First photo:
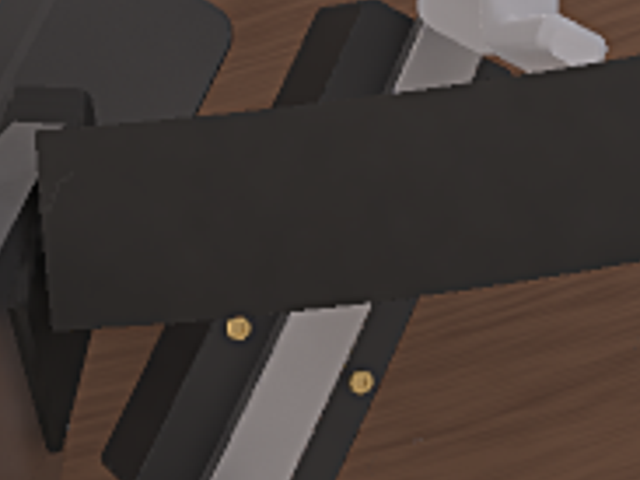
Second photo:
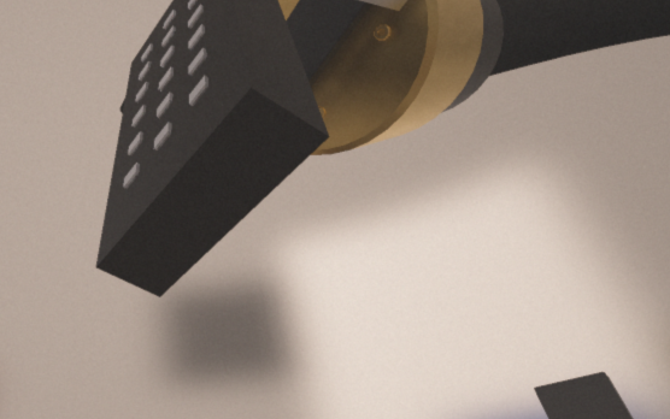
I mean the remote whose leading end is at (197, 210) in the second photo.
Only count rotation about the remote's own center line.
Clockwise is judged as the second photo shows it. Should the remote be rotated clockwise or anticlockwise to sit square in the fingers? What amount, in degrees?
8 deg anticlockwise

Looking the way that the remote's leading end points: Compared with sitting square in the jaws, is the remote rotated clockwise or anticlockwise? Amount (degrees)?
8 deg anticlockwise

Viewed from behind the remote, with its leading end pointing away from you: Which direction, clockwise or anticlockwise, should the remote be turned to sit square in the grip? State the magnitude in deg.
8 deg clockwise
